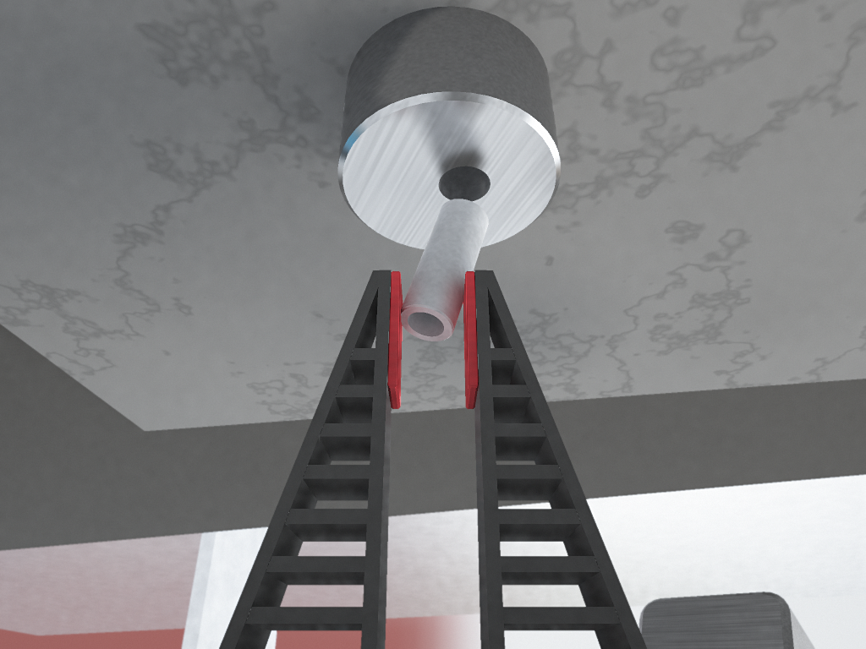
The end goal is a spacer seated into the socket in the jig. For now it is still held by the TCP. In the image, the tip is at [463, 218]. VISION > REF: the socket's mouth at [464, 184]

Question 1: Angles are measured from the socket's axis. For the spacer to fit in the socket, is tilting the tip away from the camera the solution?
No
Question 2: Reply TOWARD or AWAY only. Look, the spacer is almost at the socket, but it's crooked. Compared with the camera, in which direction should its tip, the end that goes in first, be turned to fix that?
TOWARD
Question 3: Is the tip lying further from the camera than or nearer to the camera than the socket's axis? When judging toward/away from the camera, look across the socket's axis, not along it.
Further
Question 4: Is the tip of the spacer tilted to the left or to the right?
The tip is tilted to the right.
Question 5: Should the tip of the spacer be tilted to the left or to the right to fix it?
The tip should be tilted to the left.
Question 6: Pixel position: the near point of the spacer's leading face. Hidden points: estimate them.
[463, 199]
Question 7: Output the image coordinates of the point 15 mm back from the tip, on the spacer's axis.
[439, 285]
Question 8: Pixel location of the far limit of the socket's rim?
[465, 202]
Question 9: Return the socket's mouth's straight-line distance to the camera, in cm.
11.5 cm
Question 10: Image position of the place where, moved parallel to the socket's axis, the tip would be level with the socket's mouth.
[462, 191]
